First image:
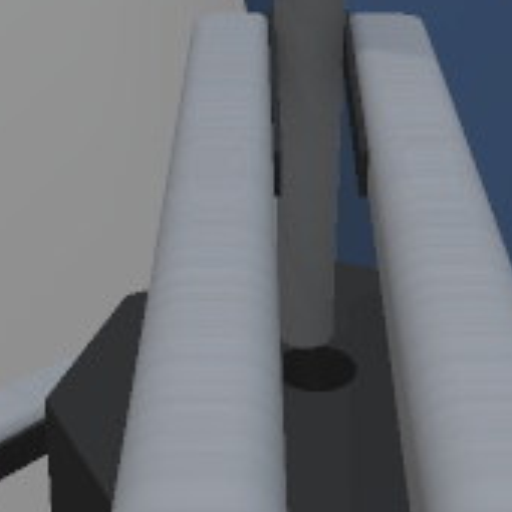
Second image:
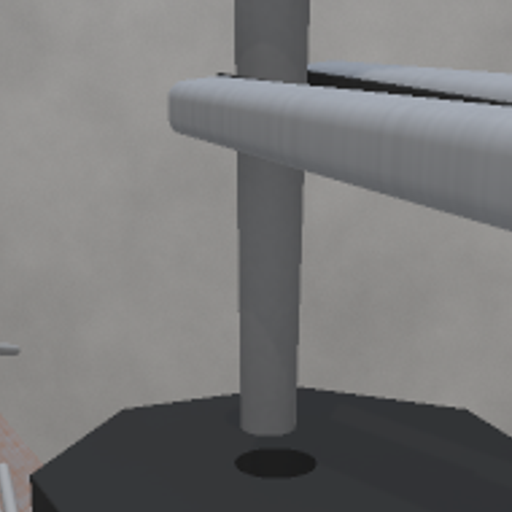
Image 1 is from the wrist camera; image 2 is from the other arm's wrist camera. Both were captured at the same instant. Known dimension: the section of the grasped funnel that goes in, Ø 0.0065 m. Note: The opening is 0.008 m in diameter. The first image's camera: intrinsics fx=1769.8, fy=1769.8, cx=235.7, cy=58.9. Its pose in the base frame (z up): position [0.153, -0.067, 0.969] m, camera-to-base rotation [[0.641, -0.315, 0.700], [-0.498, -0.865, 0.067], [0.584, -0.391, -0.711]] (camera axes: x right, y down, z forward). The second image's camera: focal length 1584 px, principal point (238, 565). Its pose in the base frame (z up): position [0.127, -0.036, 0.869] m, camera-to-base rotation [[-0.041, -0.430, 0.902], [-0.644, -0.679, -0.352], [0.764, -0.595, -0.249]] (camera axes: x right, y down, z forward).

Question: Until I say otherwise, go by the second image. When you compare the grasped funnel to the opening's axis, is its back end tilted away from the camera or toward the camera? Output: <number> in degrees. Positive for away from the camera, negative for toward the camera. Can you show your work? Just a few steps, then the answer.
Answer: Tip at (268, 426)
30 mm back along its center line: (271, 100)
If it were straight, that would be at (271, 100)
The difference has a component of 0.0 px away from the camera
At about 1.9 px/mm, that's 0.0 / 1.9 = 0.0 mm
Its back end leans asin(0.0 / 30) = 0° that way
So: 0

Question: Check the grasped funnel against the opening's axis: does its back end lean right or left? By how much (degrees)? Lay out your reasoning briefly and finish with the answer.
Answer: Tip at (268, 426)
30 mm back along its center line: (271, 100)
If it were straight, that would be at (271, 100)
The difference has a component of 0.0 px left
At about 11.53 px/mm, that's 0.0 / 11.53 = 0.0 mm
Its back end leans asin(0.0 / 30) = 0° that way
So: 0°

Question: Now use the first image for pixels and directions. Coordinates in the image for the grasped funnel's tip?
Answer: (305, 333)

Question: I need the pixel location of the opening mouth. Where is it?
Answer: (315, 368)

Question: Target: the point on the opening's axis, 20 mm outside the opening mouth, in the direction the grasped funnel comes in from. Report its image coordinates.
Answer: (318, 185)

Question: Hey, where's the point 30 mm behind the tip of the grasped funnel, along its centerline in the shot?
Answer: (309, 46)

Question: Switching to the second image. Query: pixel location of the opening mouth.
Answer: (275, 462)

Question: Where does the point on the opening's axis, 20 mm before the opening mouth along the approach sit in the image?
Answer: (277, 258)

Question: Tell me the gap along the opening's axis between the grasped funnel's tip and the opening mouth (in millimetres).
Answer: 4.1 mm

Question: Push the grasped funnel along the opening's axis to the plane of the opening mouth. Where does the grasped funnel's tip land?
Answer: (268, 466)

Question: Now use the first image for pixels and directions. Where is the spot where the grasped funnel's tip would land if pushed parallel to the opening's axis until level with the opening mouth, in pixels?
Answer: (304, 368)

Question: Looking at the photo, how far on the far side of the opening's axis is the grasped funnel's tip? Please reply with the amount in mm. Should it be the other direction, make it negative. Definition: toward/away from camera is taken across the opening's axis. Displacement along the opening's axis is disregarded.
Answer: -0.1
